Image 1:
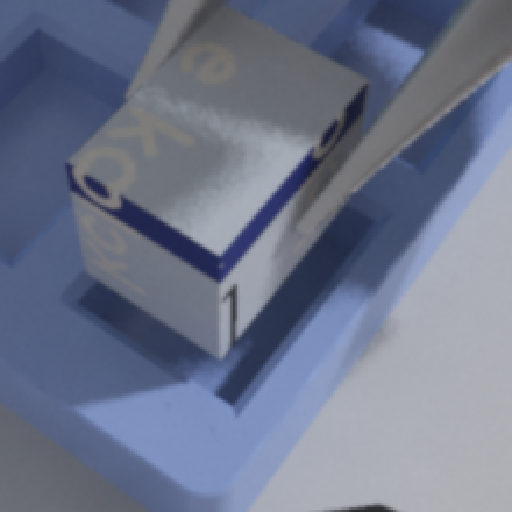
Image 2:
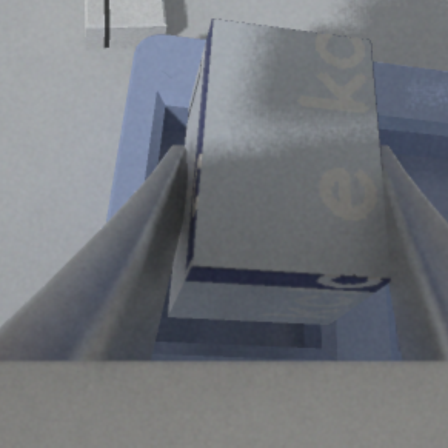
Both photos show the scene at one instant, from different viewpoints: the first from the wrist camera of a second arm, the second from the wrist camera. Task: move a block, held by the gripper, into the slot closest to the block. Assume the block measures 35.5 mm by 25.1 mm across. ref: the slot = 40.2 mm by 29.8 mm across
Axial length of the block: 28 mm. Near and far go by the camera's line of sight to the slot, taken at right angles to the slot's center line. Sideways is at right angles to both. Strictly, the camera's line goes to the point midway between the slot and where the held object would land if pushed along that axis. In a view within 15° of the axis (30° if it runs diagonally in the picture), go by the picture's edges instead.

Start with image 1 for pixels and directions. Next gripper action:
It's lined up and straight, so guide it straight in.
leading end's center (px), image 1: [221, 233]
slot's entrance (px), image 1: [229, 254]
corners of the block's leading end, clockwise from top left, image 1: [222, 122], [351, 196], [220, 360], [86, 272]
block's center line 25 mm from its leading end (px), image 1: [221, 135]
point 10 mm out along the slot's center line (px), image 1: [230, 219]
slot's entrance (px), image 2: [239, 213]
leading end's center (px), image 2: [253, 206]
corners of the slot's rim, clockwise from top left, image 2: [166, 100], [318, 117], [325, 346], [136, 338]
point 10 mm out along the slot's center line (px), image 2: [250, 193]
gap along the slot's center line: 4.5 mm
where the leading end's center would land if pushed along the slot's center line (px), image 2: [248, 214]
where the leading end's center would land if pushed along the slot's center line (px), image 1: [221, 248]
